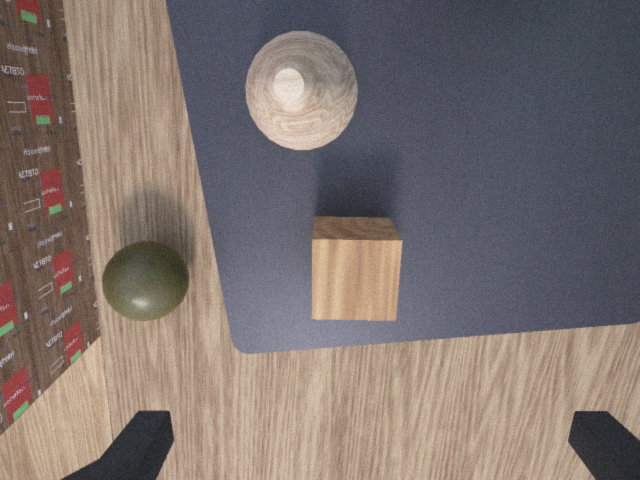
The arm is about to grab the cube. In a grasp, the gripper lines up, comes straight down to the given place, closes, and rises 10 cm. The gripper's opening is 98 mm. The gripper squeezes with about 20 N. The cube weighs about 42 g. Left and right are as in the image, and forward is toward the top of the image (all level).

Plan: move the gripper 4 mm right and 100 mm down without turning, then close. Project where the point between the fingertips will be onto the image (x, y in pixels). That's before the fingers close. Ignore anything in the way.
(357, 271)

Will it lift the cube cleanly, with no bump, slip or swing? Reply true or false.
true
